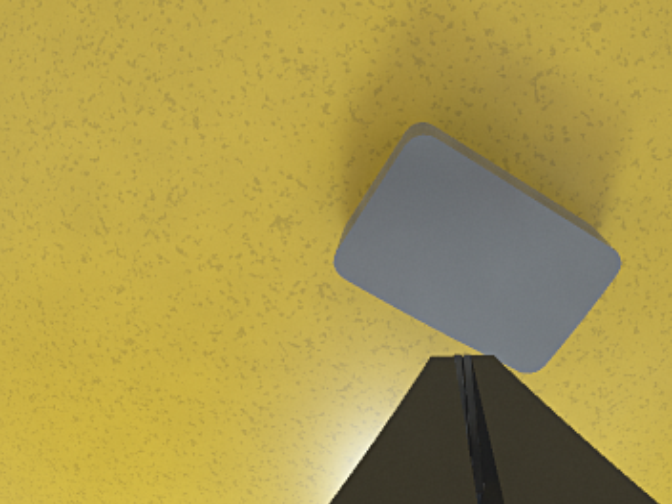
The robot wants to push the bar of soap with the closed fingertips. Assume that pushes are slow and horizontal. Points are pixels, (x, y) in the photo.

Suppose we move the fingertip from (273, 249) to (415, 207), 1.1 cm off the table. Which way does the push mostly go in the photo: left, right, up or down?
right

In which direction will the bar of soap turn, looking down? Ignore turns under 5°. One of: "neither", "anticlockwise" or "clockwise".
clockwise
